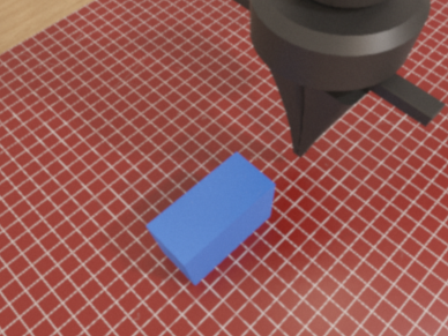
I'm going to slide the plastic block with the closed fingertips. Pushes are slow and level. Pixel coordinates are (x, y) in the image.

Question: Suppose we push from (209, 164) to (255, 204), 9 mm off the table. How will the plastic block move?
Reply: It slides, and turns clockwise by about 40° (seen from above).
